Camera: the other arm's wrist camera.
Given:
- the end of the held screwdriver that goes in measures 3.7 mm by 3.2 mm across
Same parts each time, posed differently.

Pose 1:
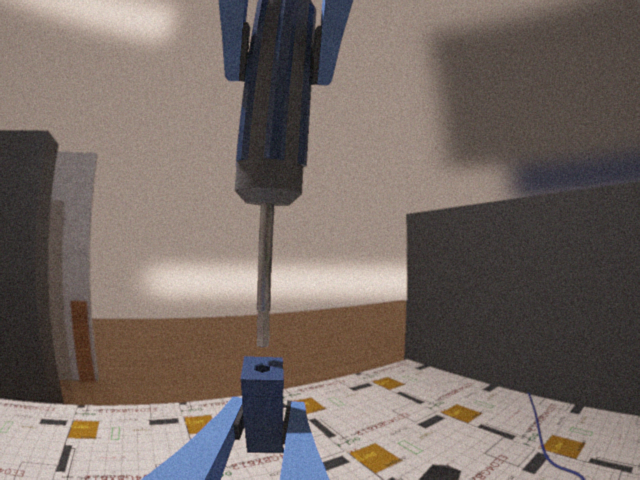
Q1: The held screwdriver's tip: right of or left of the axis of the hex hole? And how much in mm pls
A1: 0 mm

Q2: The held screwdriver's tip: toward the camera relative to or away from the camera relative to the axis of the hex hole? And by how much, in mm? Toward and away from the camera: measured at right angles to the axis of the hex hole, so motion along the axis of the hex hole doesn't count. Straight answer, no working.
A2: Away, 4 mm

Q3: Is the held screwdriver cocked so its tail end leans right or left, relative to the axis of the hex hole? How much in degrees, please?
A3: Right, 1°

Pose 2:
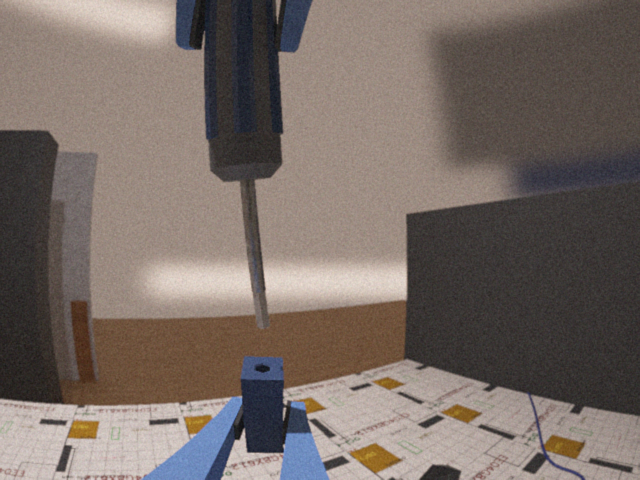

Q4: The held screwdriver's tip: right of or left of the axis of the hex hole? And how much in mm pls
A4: 0 mm

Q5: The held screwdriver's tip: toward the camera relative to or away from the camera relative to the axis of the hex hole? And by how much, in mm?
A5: Away, 4 mm

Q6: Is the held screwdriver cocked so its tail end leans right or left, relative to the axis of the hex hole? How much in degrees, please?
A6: Left, 7°

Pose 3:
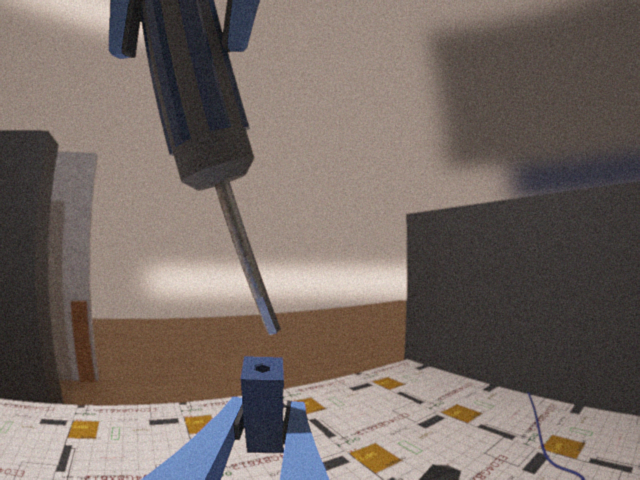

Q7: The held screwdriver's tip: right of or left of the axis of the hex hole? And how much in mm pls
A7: Right, 3 mm

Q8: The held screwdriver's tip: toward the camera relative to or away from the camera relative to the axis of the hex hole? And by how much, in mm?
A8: Toward, 2 mm

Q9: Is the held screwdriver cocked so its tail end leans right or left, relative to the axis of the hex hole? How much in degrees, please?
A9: Left, 20°

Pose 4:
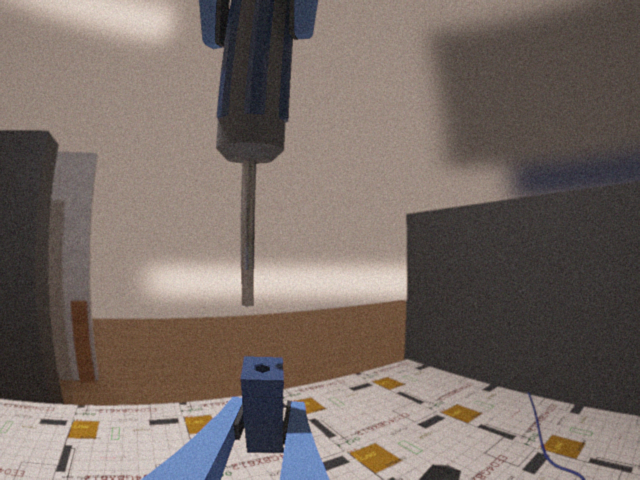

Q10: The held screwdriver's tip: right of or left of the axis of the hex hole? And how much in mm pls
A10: Left, 4 mm

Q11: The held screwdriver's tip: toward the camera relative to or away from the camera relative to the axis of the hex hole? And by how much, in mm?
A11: Away, 7 mm

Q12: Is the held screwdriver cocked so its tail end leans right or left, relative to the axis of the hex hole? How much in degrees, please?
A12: Left, 1°

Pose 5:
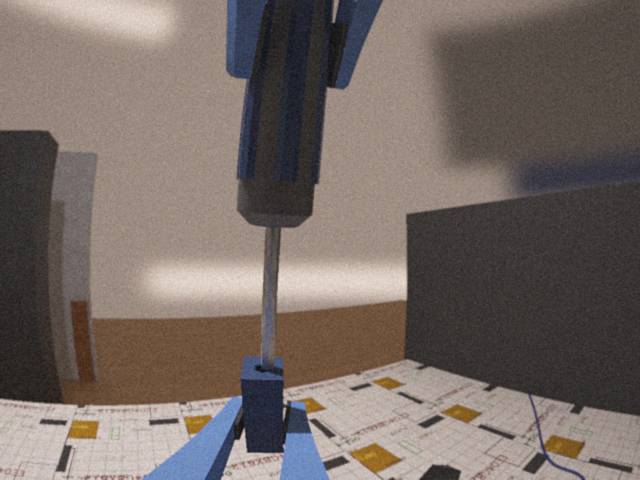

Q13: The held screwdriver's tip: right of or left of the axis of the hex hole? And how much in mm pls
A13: Right, 1 mm

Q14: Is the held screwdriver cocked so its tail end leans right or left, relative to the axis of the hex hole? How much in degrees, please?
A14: Right, 2°

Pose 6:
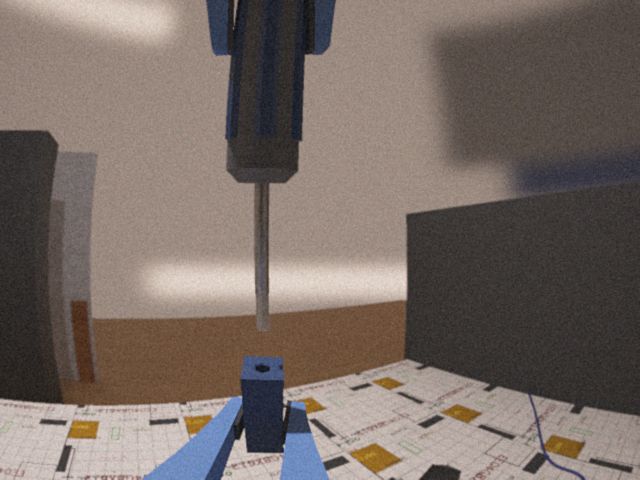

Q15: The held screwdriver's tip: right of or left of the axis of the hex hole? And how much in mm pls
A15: 0 mm

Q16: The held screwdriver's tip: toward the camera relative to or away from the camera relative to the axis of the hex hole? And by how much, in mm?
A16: Away, 4 mm

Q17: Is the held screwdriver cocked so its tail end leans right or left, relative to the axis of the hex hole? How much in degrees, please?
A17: Left, 2°

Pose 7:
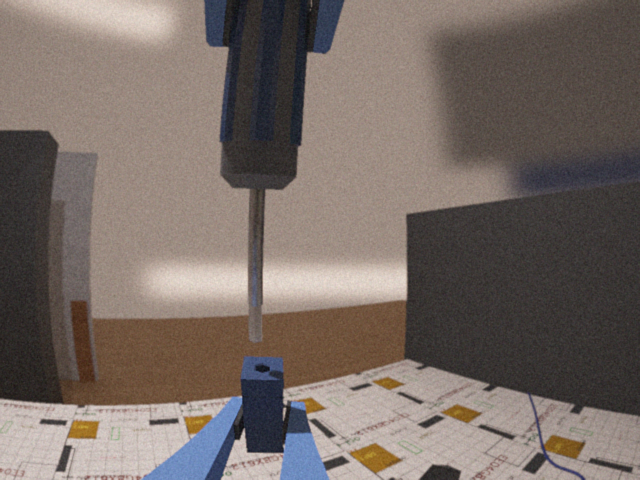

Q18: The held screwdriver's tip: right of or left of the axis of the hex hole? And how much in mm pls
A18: Left, 2 mm

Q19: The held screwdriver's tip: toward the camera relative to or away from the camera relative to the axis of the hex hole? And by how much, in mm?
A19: 0 mm

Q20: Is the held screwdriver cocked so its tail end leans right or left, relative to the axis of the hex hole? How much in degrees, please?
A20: 0°
